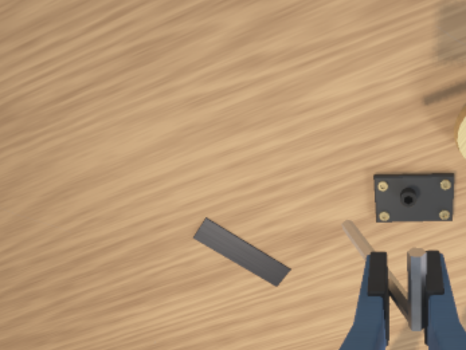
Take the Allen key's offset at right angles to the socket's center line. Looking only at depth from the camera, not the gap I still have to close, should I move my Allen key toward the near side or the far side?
Toward the far side.

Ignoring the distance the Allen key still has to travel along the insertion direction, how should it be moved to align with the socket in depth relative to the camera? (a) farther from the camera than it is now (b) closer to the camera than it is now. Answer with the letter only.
a

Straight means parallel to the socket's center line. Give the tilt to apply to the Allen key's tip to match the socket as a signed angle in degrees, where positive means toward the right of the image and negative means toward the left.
+24°

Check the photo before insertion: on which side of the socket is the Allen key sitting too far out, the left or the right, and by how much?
The left, 28.9 mm

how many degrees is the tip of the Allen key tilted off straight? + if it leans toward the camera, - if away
-2°

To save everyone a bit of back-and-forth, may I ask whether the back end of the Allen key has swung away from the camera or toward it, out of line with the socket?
Toward

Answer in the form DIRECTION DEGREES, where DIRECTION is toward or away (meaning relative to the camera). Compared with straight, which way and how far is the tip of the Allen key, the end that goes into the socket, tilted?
away 2
